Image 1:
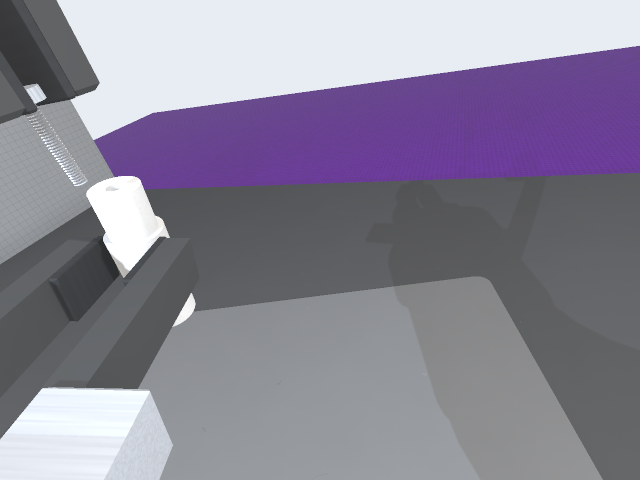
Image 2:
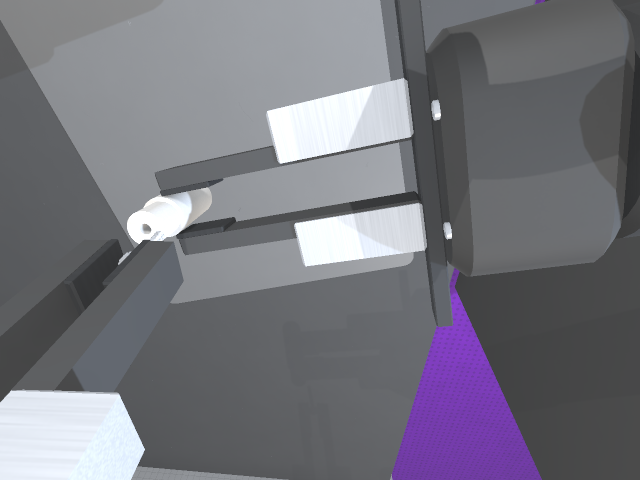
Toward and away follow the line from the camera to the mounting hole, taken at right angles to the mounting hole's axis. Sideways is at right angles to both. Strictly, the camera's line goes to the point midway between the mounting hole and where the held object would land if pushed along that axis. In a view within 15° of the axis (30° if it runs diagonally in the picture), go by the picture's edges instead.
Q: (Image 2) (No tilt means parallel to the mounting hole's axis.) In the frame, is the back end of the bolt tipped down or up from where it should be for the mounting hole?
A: down
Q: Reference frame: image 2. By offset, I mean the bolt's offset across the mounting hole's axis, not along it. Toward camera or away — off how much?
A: 6.5 mm toward the camera.
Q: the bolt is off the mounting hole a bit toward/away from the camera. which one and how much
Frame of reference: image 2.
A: toward, 6.5 mm
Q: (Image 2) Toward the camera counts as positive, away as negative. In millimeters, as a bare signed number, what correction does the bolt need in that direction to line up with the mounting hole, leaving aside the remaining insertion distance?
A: -6.5
